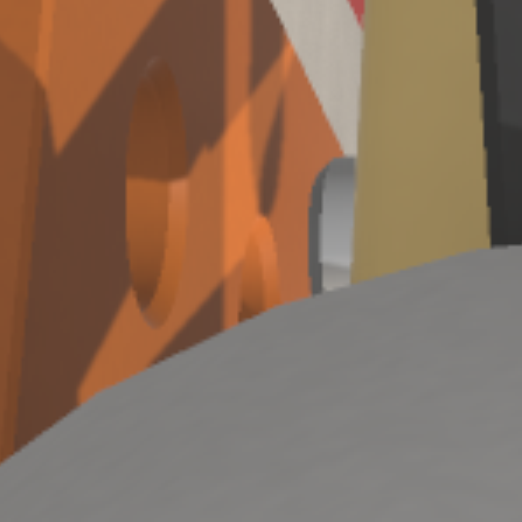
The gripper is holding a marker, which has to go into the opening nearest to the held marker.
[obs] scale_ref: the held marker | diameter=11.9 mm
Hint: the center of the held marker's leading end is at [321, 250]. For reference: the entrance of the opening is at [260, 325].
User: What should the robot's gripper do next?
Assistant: Shift the marker 4.8 mm toward the bottom of the picture and 1.7 mm to the near side. Then guide it straight in.
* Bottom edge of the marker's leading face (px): [323, 327]
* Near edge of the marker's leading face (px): [307, 249]
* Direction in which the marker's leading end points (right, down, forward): [-1.00, 0.03, 0.02]
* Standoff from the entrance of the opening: 3.6 mm
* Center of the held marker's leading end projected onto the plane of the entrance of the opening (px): [266, 250]
